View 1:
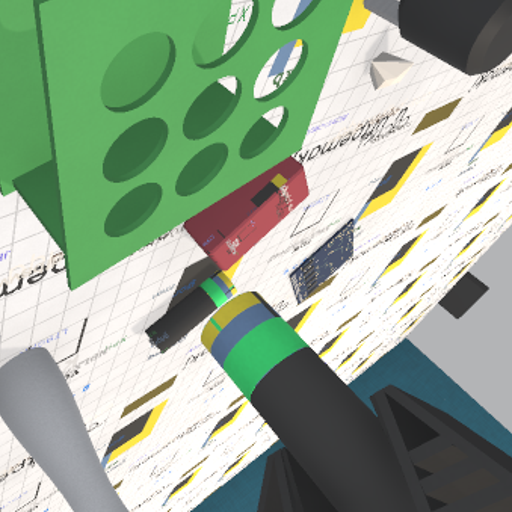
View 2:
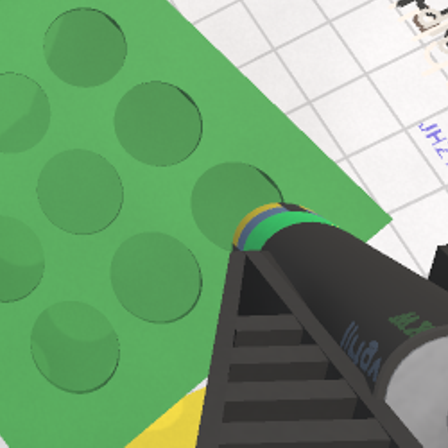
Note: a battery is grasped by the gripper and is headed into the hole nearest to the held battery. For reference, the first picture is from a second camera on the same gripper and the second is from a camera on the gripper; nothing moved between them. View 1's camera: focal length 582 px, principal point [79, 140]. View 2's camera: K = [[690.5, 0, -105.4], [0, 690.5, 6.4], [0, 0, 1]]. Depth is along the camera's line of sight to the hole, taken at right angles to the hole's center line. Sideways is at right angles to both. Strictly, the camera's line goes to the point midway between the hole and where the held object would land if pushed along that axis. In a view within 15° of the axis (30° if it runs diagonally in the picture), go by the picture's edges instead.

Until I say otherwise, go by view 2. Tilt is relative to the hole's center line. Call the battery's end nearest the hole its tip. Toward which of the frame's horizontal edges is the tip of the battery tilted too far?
Toward the top edge
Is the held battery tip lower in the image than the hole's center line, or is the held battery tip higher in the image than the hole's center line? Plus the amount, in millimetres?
4 mm lower
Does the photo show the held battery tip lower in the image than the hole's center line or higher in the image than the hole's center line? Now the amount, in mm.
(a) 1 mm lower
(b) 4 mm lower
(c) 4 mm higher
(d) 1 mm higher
b
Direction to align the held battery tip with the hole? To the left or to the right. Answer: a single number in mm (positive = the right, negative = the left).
+2
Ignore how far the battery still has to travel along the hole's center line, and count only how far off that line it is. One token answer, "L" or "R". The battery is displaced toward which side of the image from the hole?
L
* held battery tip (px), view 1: [229, 317]
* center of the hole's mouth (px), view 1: [133, 210]
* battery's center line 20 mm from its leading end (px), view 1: [309, 408]
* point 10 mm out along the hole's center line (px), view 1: [161, 241]
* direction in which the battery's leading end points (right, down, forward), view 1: [-0.50, -0.56, 0.67]
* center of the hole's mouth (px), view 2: [237, 206]
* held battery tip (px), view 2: [285, 252]
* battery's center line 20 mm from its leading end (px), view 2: [336, 296]
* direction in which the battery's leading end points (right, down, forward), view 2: [0.25, 0.09, 0.96]
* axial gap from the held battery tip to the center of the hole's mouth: 32 mm
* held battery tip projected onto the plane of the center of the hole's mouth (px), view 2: [229, 226]
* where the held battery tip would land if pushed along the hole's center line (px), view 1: [127, 204]
